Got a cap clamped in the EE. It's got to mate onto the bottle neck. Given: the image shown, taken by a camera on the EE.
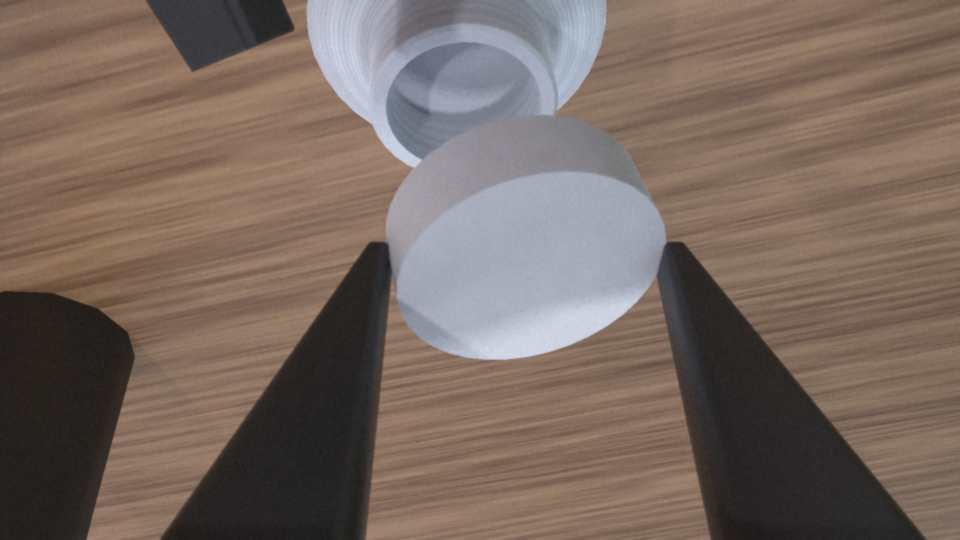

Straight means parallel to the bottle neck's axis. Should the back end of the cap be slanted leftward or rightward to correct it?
It should be slanted leftward.
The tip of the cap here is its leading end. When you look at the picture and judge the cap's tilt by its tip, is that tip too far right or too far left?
The tip is too far left.
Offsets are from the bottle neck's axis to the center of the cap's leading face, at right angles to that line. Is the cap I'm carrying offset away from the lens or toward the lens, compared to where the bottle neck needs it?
It's offset toward the lens.
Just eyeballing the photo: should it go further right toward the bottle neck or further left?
It should go further left.
